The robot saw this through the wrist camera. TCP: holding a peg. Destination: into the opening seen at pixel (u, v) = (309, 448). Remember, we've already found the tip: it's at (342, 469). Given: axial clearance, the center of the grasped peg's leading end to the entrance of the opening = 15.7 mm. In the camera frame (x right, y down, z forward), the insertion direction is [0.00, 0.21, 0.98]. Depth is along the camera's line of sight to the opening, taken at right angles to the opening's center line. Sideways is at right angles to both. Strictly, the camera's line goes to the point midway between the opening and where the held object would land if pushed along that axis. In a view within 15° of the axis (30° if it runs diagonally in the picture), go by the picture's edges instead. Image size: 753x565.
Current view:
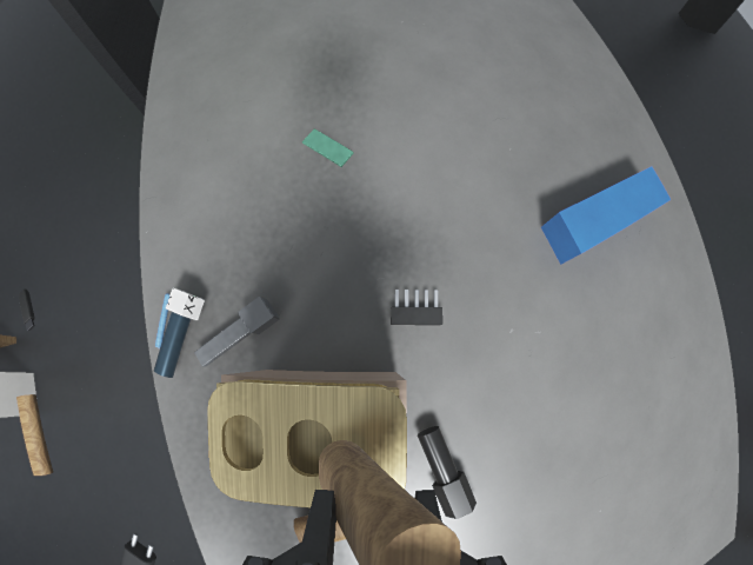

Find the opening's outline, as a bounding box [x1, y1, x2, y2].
[286, 419, 332, 476]
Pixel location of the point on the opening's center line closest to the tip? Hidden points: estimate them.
(303, 457)
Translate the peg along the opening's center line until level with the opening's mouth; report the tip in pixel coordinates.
(345, 460)
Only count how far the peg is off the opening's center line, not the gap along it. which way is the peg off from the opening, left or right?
right
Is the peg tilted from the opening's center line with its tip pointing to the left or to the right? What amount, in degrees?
Left, 15.4 degrees
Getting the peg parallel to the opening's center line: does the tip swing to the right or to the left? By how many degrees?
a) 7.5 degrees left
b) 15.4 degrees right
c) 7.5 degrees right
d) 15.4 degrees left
b
